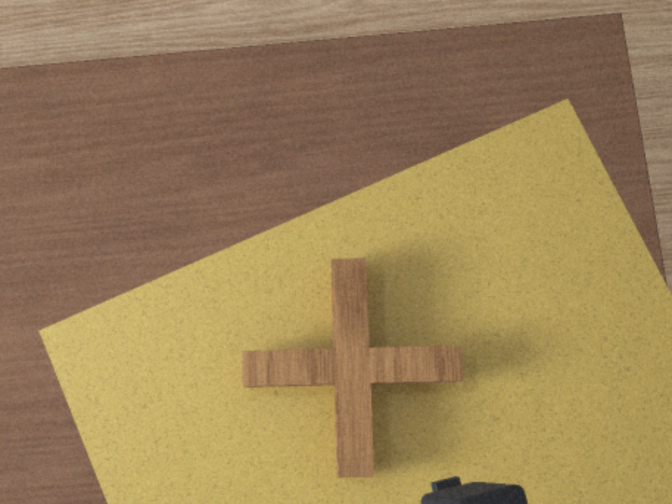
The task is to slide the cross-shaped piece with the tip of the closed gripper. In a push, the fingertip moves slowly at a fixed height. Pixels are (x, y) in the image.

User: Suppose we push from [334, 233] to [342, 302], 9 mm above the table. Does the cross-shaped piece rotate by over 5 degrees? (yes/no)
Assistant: no
